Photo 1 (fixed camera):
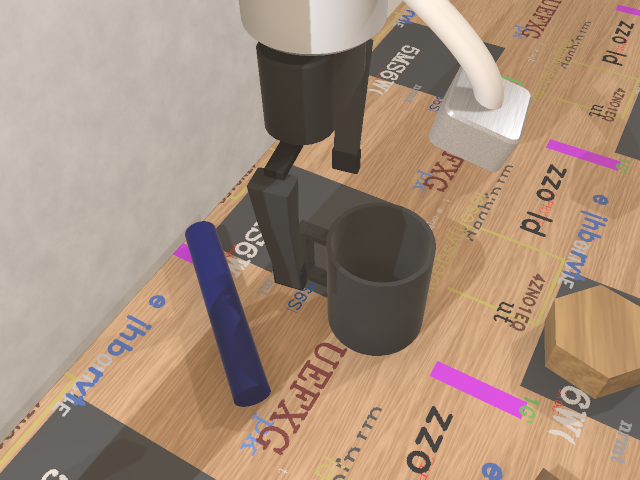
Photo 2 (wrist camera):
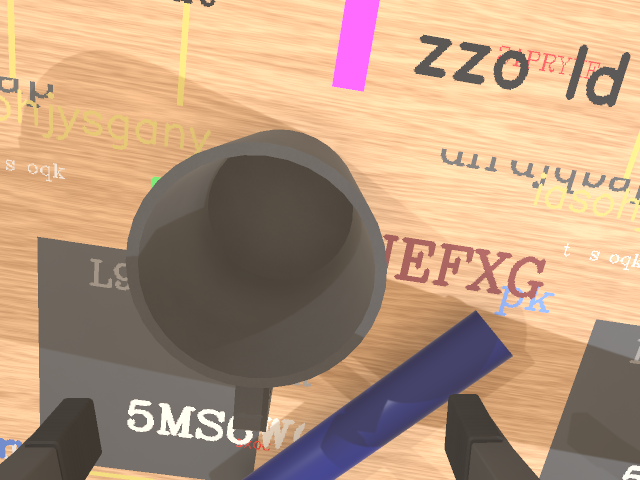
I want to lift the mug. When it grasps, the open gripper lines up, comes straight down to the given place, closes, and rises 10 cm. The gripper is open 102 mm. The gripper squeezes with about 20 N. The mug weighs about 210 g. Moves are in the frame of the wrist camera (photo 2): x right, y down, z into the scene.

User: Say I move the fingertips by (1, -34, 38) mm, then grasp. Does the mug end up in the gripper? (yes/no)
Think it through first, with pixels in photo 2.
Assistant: Open fingertips: (150, 293) and (420, 291)
Their height above the table: 55 mm
Way in: clear.
The fingers overlap it by 35 mm from their tips.
Width at the pads: 70 mm
Once gripped, the pads press on it about 20° from head-on.
Weight: about 210 g
Center of mass: (272, 244), 14 mm horizontally from the middle of where it's gripped
The pads can hold that.
Answer: yes

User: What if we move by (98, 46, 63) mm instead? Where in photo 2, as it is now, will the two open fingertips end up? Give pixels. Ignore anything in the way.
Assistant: (397, 473) and (632, 470)

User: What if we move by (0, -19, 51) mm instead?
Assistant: (160, 328) and (410, 325)

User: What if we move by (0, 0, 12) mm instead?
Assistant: (117, 410) and (435, 407)
